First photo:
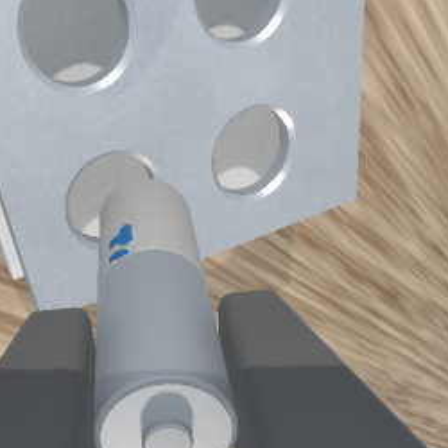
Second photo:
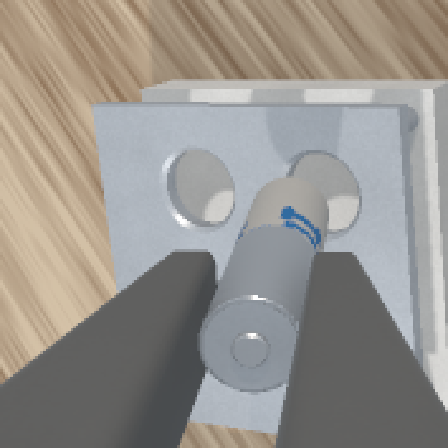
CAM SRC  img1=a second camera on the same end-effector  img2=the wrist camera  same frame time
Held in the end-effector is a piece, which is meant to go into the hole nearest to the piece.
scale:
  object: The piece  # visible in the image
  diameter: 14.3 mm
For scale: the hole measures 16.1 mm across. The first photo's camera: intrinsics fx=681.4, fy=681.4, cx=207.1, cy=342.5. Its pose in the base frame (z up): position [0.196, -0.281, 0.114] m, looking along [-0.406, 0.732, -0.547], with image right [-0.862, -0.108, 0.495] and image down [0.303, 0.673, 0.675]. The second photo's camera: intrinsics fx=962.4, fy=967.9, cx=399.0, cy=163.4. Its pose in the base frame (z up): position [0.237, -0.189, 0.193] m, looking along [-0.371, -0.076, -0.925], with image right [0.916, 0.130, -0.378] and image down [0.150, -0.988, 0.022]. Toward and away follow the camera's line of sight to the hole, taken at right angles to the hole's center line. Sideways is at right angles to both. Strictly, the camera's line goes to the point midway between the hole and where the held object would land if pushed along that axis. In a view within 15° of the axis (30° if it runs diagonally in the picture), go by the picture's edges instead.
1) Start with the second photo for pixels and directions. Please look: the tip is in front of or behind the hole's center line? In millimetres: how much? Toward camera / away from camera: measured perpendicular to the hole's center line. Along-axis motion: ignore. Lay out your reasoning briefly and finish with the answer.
The second photo: tip at (290, 213), hole at (318, 195)
The first photo: tip at (145, 220), hole at (116, 202)
Let g be the gap along the axis, d the offset away from the second photo's camera, and s the offset downward in the second photo
s ≈ 0.1 mm
In the second photo it looks 6.1 mm out along the axis: 0.52 g + 0.85 d = 6.1
In the first photo it looks -1.2 mm across the axis (down is positive): -1.0 d - 0.02 s = -1.2
Solving: g = 9.8 mm, d = 1.2 mm
Answer: 1.2 mm behind
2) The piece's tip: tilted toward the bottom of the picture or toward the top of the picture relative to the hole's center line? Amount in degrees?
14 deg up
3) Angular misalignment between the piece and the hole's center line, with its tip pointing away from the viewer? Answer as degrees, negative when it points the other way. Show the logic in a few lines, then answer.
Tip at (290, 213)
50 mm back along its center line: (251, 347)
If it were straight, that would be at (115, 318)
The difference has a component of 82.2 px toward the viewer
At about 5.73 px/mm, that's 82.2 / 5.73 = 14.3 mm
Its rear end leans asin(14.3 / 50) = 17° that way, so its tip points away from the viewer
Answer: +17
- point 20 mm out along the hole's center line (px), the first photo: (169, 254)
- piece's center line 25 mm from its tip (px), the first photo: (153, 303)
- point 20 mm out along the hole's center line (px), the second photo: (266, 227)
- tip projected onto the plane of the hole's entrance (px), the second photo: (314, 199)
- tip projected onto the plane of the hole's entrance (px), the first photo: (120, 197)
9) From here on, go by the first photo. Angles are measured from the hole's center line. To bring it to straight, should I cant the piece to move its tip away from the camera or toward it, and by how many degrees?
Tip toward the camera, 16°
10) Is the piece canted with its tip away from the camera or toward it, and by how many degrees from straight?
Tip away from the camera, 16°
